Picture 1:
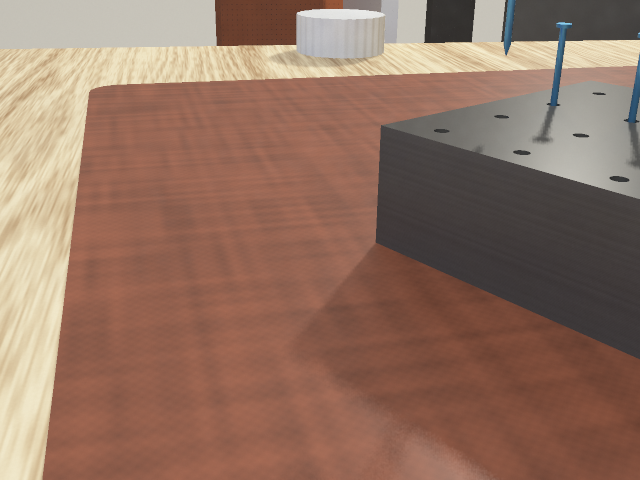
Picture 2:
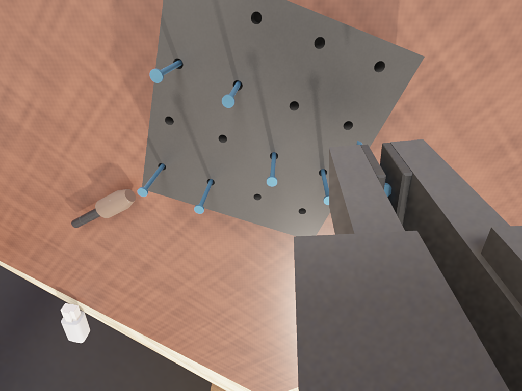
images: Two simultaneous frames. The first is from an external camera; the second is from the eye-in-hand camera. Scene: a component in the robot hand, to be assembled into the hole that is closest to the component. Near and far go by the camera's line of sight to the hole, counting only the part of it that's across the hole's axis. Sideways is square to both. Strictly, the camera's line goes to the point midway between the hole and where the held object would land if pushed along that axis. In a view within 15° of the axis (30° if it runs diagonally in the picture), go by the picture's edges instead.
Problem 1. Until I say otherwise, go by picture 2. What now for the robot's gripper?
It's lined up and straight, so guide it straight in.
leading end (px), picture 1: (506, 55)
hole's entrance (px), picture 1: (501, 116)
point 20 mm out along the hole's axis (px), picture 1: (509, 40)
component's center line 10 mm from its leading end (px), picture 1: (510, 16)
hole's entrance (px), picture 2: (348, 125)
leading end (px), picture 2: (357, 141)
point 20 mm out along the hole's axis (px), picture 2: (358, 145)
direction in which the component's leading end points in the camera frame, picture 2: [0.07, -0.55, 0.83]
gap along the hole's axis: 16 mm
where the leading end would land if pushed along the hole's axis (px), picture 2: (349, 125)
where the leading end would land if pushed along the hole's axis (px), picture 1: (499, 116)
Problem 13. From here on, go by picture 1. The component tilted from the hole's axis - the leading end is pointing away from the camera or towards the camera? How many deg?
0°
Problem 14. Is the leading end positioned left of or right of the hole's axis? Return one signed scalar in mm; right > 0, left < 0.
-1
